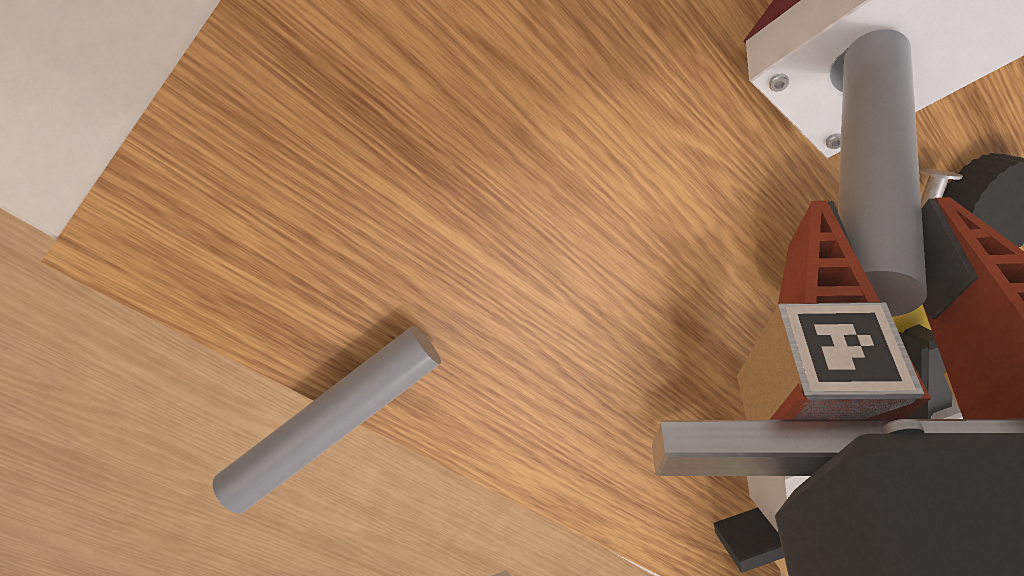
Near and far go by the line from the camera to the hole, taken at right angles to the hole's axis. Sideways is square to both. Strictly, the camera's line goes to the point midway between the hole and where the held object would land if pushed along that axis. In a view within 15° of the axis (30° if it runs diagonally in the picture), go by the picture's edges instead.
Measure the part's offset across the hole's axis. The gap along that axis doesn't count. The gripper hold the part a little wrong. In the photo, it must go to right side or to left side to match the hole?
Left side
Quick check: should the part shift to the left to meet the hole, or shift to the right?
It should shift to the left.
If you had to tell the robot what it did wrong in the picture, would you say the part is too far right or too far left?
I'd say it's too far right.
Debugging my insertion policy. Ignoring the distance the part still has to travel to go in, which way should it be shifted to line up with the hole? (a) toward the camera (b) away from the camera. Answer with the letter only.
b
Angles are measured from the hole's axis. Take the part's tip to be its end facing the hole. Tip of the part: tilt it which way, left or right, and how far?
7.6° to the left
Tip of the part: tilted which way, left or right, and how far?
7.6° to the right
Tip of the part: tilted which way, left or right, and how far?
7.6° to the right
